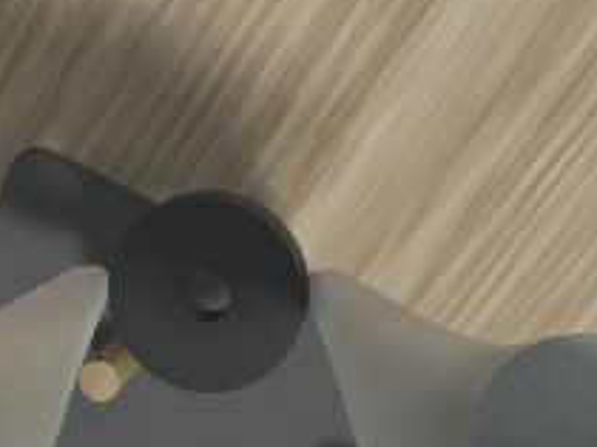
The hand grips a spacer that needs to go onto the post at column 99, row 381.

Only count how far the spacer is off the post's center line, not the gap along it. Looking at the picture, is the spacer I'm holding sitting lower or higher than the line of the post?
higher
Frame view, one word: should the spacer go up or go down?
down
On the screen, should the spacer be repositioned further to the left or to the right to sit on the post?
It should be repositioned further to the left.
